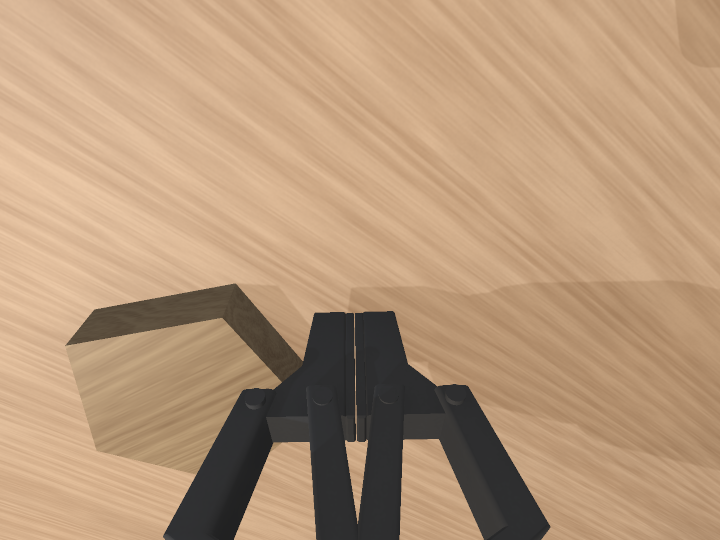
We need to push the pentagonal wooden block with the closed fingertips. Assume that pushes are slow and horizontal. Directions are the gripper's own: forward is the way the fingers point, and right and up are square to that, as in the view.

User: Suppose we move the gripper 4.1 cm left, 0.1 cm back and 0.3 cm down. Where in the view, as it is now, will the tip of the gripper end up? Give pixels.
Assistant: [212, 337]

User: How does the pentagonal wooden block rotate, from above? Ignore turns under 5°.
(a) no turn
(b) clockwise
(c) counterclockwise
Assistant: c
